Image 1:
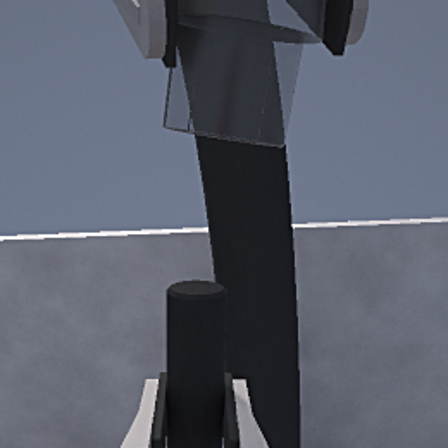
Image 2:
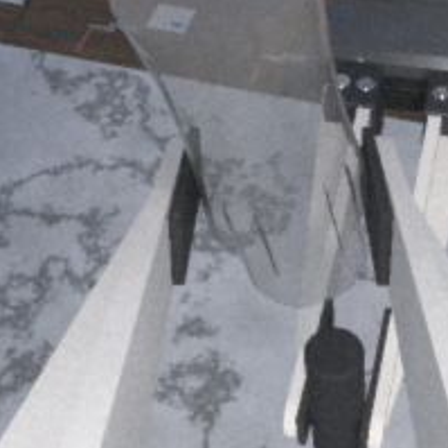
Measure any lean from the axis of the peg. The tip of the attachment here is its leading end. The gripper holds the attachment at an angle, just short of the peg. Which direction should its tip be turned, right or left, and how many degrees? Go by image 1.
Right, 8 degrees
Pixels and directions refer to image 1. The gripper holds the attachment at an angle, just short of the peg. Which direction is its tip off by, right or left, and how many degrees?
Left, 8 degrees
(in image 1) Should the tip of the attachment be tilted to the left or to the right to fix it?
The tip should be tilted to the right.
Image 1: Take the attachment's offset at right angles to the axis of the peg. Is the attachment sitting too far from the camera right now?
No
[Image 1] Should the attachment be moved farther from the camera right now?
Yes
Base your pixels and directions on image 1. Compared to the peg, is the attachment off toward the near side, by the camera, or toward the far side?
Toward the near side, 2 mm.
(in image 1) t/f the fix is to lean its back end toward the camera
true
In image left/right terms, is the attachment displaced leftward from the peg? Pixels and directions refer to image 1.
No
